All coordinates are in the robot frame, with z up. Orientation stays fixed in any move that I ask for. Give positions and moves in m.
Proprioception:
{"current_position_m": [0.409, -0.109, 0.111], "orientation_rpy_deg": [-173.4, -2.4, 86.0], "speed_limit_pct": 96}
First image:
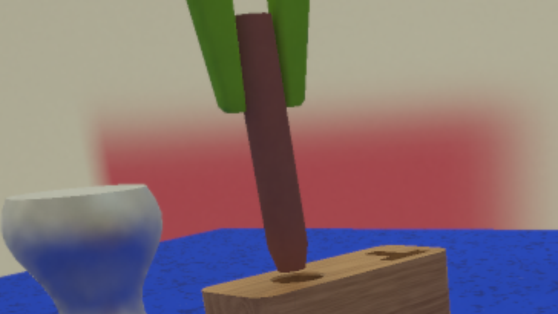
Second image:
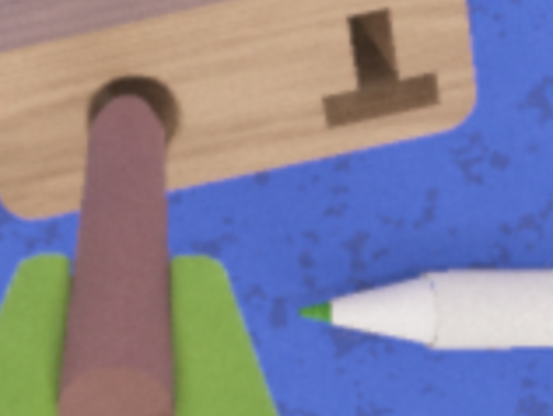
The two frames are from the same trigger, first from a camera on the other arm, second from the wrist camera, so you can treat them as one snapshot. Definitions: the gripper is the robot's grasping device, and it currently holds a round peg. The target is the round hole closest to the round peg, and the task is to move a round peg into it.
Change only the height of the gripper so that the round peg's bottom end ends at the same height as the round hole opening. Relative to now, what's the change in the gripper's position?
[0.000, 0.000, -0.003]
